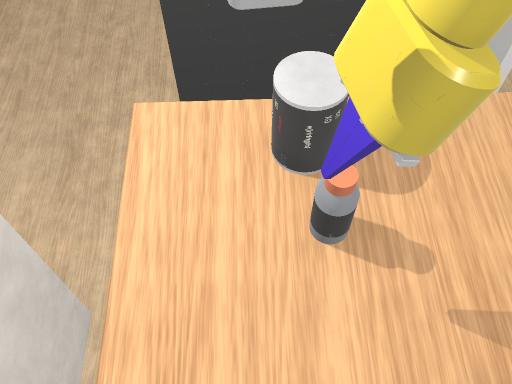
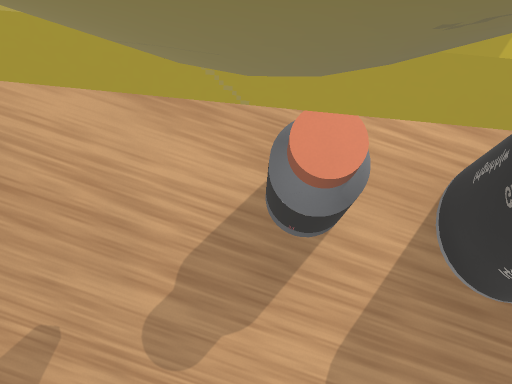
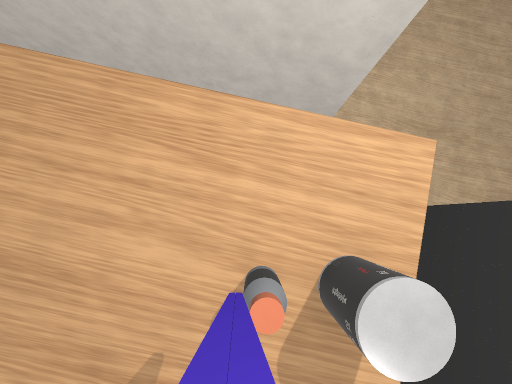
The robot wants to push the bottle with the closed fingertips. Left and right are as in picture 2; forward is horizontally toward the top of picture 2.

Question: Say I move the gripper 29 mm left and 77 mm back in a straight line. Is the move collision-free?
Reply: Yes
